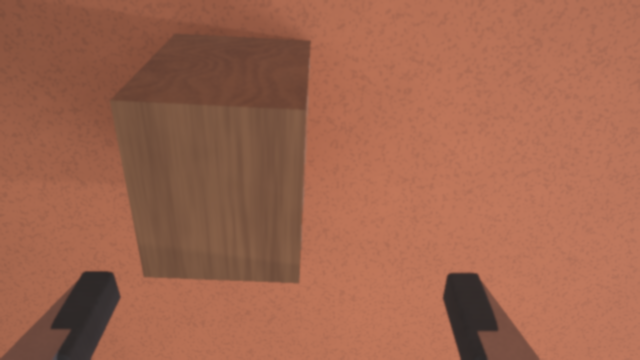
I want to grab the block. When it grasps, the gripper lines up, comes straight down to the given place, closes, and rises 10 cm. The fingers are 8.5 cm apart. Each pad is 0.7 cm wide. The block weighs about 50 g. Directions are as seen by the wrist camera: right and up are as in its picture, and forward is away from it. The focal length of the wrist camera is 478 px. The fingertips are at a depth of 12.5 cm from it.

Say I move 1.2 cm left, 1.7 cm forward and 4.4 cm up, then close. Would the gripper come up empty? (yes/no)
no
